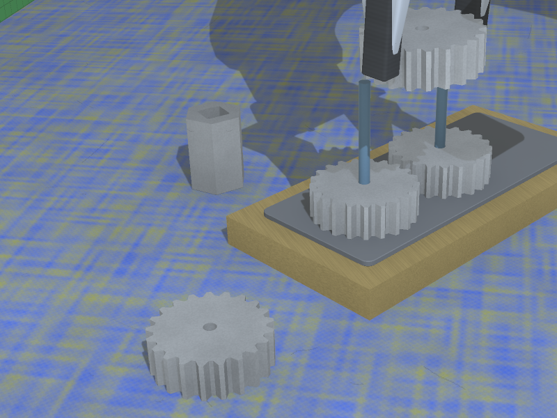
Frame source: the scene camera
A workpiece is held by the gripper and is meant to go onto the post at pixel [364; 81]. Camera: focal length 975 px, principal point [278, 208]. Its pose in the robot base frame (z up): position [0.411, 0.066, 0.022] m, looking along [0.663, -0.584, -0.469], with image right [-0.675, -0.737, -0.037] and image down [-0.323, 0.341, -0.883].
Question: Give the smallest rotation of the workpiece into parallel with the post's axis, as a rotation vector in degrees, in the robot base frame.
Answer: [3, 1, 0]
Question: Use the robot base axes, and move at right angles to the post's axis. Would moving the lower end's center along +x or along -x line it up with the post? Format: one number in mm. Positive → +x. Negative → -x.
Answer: 31.6
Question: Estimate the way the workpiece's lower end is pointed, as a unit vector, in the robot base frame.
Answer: [0.01, -0.06, -1.00]
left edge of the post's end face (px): [358, 81]
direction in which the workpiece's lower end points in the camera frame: [0.07, 0.86, 0.51]
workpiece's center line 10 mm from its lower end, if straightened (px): [422, 42]
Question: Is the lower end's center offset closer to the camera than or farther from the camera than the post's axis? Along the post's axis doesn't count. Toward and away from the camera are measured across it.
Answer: closer
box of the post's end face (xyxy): [358, 79, 370, 83]
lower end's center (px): [422, 66]
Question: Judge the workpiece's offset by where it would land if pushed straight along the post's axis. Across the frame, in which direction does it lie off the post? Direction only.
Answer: right
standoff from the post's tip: 14.6 mm
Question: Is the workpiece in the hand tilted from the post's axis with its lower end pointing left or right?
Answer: right
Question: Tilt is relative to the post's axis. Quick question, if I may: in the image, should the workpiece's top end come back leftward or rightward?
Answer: It should come back 2° rightward.
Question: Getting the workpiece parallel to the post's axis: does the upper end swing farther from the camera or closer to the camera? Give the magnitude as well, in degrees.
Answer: 3° farther
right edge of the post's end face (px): [370, 81]
